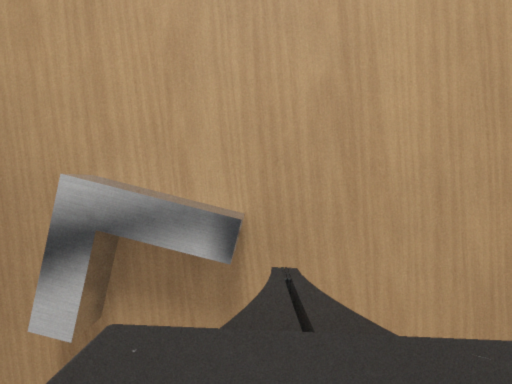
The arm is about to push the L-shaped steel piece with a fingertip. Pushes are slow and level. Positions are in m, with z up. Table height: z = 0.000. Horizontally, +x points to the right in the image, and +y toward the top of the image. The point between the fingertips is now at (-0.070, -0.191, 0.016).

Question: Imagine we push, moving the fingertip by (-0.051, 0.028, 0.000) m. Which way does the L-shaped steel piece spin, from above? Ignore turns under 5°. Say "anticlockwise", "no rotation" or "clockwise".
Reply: anticlockwise

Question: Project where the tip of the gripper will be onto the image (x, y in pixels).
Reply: (206, 233)

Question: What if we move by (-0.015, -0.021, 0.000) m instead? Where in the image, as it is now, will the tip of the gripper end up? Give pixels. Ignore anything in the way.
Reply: (261, 306)
